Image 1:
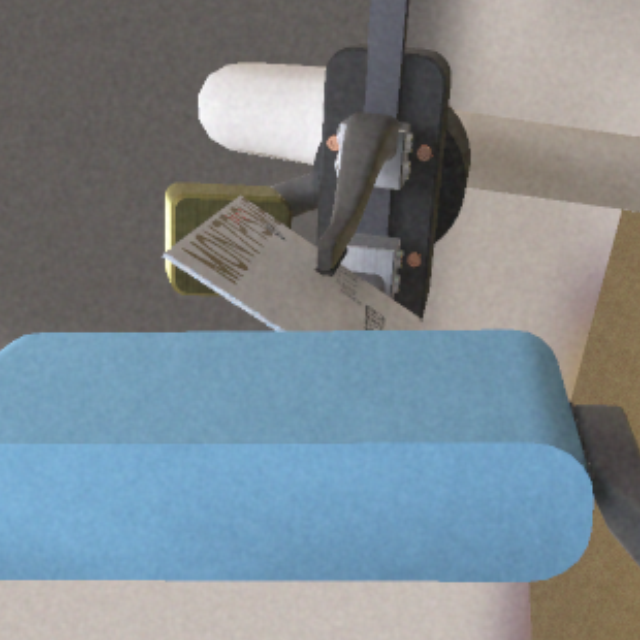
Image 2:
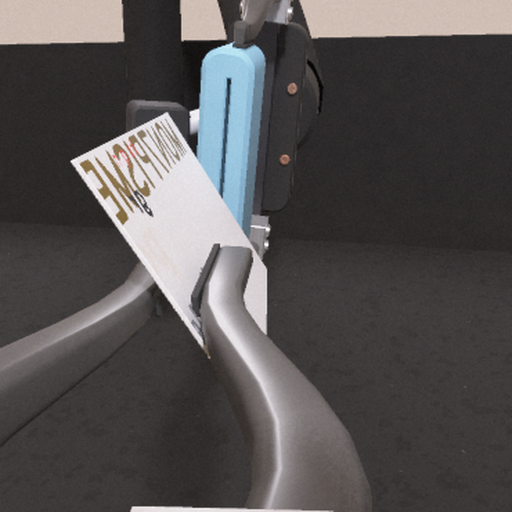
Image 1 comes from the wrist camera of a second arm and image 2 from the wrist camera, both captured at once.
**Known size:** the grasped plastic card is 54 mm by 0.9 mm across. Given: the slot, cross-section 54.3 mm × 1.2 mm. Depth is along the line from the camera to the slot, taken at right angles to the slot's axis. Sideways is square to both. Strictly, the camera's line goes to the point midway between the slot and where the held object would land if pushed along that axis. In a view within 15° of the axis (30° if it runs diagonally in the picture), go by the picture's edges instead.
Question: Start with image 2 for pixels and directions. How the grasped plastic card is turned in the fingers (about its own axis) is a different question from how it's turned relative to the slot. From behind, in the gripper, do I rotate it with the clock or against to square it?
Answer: with
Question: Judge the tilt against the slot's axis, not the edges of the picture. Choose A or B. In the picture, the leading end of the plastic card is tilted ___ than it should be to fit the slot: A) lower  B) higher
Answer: A
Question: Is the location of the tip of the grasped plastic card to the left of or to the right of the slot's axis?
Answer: Right
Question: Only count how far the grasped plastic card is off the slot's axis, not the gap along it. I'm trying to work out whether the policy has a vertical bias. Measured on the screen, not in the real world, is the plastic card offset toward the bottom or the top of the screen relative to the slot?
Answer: Bottom
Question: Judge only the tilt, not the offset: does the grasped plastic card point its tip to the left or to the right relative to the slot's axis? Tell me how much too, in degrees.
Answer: Left, 5.2°
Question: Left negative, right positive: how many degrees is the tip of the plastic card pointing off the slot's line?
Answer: -5.2°
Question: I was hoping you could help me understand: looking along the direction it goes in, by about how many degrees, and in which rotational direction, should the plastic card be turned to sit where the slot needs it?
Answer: 36.6° clockwise
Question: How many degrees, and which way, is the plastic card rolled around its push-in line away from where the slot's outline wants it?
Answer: 36.6° counterclockwise.
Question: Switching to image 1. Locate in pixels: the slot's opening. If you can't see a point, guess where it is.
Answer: [260, 387]
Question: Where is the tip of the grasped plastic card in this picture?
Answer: [307, 348]
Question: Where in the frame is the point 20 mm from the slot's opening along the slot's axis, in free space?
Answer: [285, 340]
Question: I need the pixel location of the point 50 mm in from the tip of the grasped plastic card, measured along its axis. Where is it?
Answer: [324, 288]
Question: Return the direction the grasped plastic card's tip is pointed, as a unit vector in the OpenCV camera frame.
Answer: [0.05, 0.33, -0.94]
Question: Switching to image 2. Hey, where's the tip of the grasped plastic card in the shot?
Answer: [218, 194]
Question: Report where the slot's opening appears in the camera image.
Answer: [222, 165]
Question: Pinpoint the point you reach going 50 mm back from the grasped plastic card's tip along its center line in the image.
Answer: [199, 243]
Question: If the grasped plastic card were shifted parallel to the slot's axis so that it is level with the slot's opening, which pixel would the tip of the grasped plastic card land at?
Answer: [229, 175]
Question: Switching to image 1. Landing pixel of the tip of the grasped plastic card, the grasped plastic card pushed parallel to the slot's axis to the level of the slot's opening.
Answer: [284, 402]
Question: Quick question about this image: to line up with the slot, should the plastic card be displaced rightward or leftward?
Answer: It should be displaced leftward.
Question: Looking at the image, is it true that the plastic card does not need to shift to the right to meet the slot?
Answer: Yes
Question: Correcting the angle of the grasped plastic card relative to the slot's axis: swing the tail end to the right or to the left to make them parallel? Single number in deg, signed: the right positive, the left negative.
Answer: +2.1
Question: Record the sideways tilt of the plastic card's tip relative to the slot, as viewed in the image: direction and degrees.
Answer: Right, 2.1°
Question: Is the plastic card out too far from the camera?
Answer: Yes
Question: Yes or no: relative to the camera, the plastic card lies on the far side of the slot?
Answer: Yes
